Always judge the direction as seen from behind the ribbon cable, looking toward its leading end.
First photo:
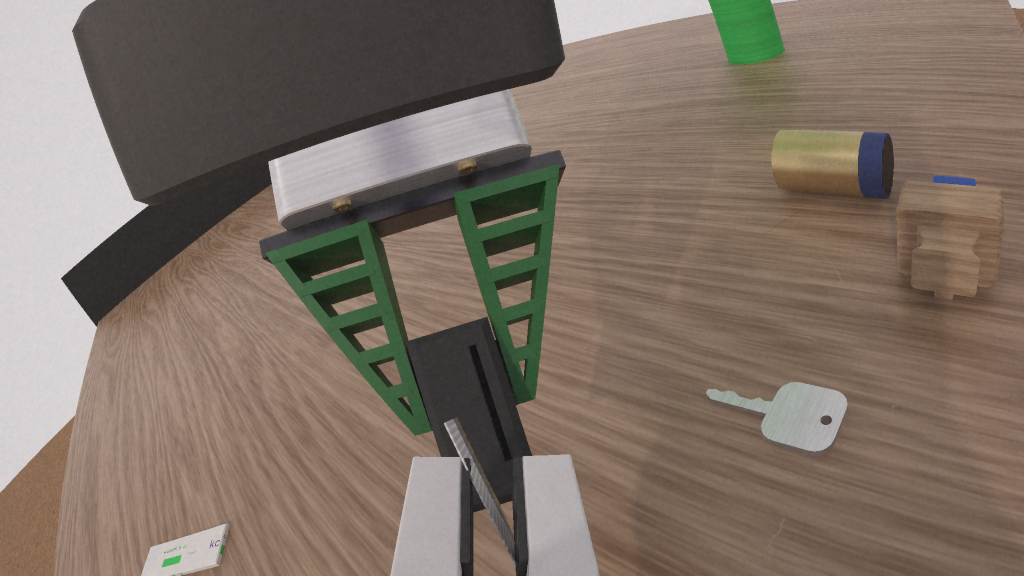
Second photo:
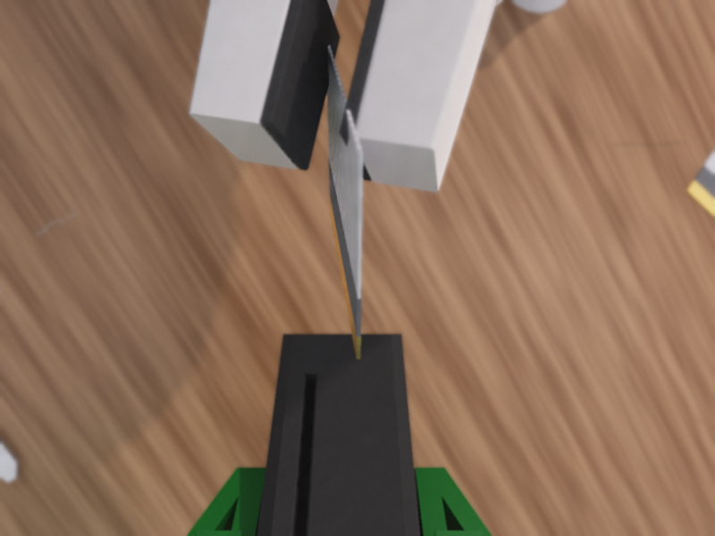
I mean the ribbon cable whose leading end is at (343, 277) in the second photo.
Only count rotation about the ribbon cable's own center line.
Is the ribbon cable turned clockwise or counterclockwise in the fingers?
counterclockwise
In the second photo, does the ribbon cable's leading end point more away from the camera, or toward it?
away
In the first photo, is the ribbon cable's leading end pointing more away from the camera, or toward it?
away
